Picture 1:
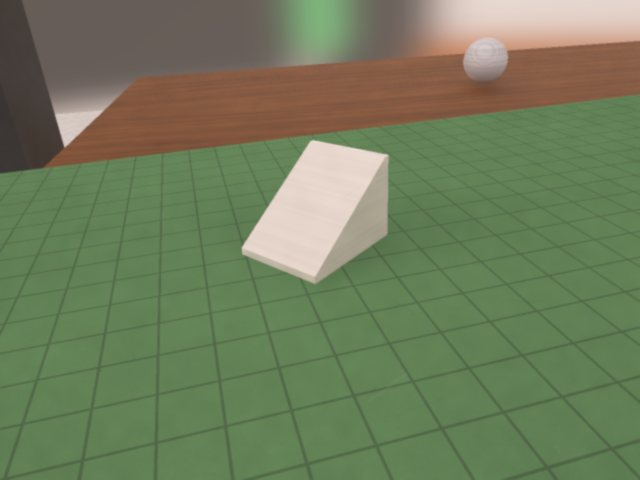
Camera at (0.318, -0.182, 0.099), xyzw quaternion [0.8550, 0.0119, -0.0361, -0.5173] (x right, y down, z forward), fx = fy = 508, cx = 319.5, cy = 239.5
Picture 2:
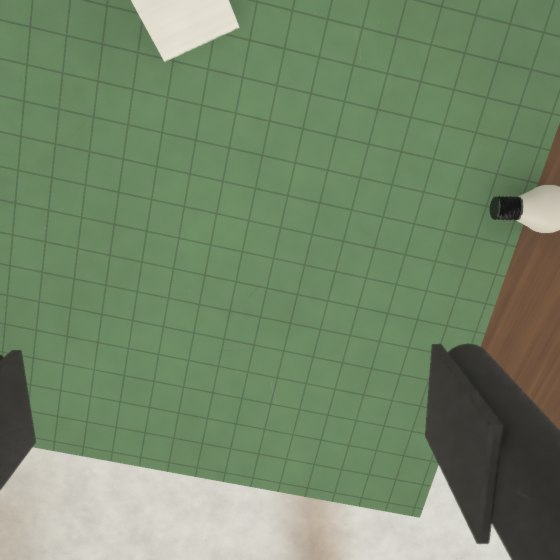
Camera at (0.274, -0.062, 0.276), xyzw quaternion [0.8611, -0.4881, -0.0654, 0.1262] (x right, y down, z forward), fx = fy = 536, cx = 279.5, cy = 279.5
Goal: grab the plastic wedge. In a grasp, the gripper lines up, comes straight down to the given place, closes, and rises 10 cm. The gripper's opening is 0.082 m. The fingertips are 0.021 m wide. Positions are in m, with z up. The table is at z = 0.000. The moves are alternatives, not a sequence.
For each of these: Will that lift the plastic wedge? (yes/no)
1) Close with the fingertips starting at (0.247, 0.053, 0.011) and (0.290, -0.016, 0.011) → no
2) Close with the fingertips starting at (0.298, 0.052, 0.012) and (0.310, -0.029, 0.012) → no
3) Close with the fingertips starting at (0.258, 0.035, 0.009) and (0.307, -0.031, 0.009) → yes
